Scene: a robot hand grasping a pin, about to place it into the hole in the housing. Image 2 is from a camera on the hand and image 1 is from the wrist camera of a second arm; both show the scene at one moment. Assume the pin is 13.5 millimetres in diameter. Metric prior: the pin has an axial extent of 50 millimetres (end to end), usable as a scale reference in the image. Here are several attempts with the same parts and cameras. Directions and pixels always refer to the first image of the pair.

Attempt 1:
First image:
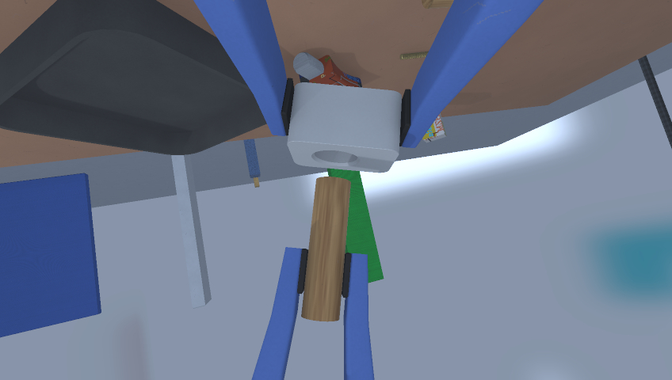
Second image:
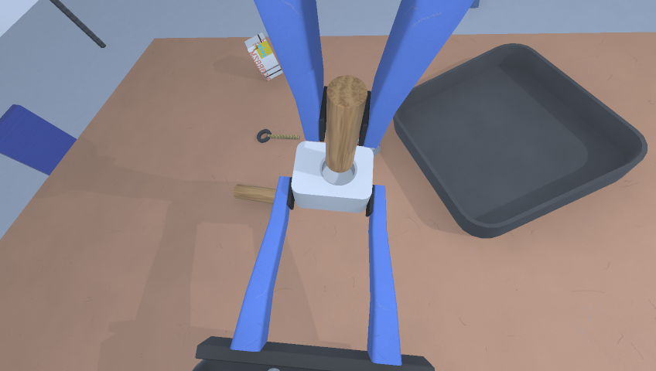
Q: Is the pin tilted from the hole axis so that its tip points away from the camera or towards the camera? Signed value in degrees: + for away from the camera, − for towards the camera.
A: 0

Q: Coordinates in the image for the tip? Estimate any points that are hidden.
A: (333, 181)

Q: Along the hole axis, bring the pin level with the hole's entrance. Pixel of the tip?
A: (335, 158)

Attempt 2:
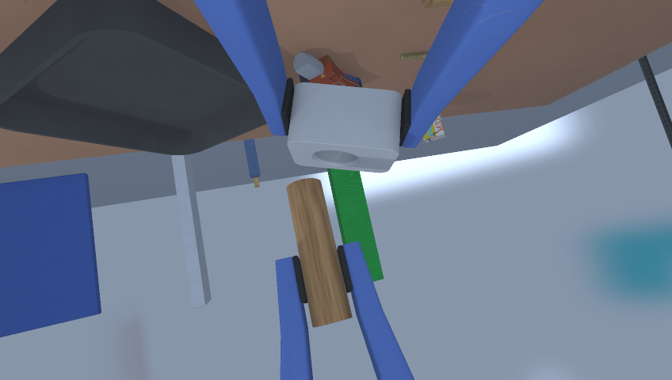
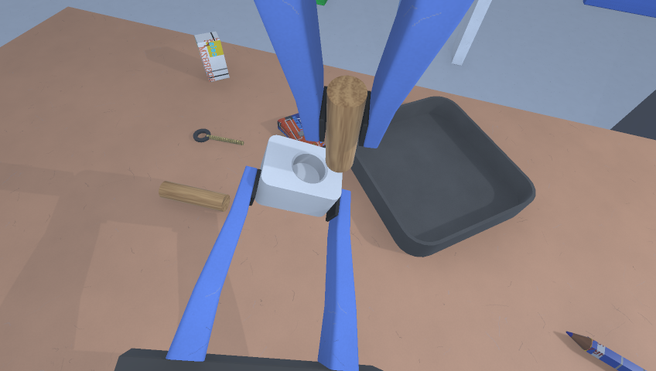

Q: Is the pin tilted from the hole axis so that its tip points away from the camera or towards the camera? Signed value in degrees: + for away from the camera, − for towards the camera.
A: 10

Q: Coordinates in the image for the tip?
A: (303, 185)

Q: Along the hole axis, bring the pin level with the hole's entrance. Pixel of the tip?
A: (307, 156)

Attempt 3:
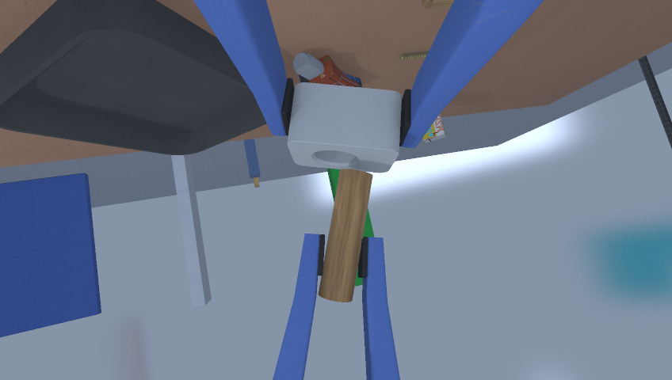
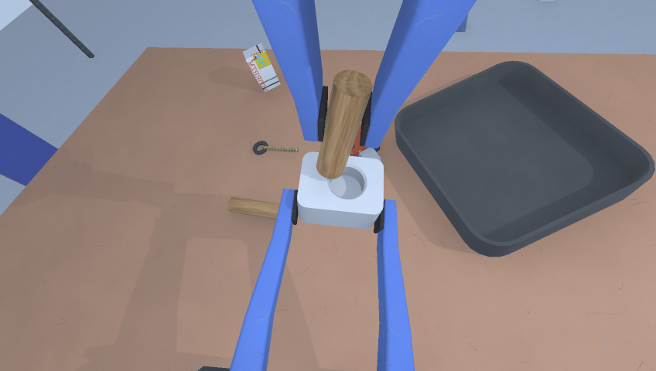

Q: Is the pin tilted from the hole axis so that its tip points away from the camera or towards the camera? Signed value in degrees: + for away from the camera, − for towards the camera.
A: -7

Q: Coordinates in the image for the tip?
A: (356, 172)

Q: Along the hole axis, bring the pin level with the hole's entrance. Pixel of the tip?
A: (357, 164)

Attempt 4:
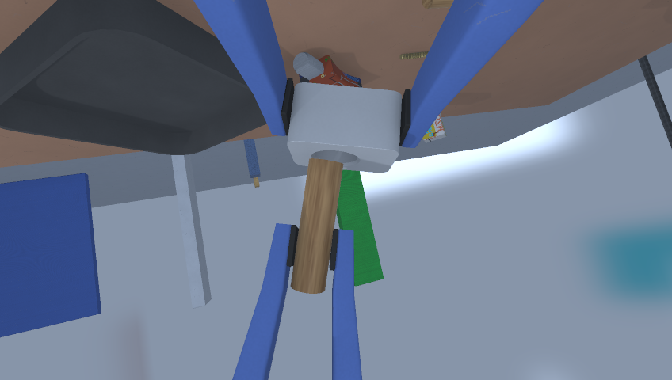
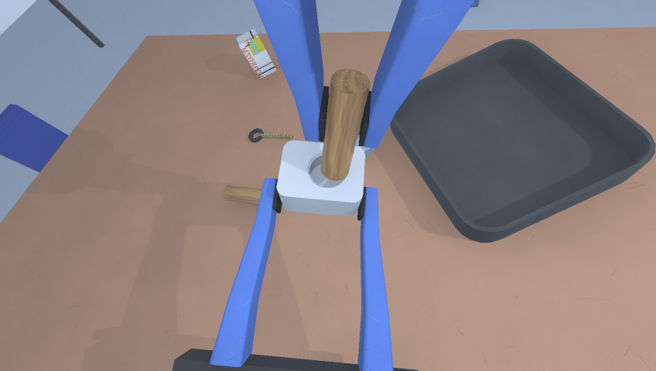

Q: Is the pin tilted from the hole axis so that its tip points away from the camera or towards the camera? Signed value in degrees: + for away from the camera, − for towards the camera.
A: -12

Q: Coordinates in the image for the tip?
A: (326, 161)

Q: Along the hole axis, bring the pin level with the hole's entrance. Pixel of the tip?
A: (326, 157)
